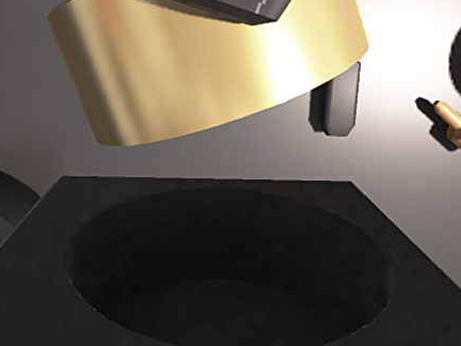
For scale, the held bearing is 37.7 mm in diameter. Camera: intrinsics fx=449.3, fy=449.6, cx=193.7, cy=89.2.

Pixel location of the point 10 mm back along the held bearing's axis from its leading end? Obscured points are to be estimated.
(202, 15)
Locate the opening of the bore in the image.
(226, 240)
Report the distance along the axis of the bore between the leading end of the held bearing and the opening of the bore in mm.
18.3 mm
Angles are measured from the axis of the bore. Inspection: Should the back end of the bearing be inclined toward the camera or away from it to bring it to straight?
The back end should be inclined 4° away from the camera.
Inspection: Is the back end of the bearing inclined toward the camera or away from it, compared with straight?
The back end is inclined 4° toward the camera.
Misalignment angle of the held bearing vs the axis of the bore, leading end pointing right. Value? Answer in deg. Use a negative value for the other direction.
21
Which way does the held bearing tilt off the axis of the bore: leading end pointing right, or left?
right
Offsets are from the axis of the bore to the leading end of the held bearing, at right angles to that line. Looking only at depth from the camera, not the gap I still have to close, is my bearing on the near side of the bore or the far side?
It's on the far side.
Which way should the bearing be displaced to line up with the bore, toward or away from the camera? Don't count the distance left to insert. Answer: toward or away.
toward
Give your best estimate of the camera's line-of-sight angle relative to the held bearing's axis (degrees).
80°
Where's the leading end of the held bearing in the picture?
(226, 85)
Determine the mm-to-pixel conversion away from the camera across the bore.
3.8
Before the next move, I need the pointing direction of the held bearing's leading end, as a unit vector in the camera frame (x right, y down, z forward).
[0.34, 0.93, 0.16]
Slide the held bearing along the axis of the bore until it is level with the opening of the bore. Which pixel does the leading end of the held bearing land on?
(222, 213)
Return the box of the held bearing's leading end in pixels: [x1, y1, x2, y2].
[96, 38, 369, 146]
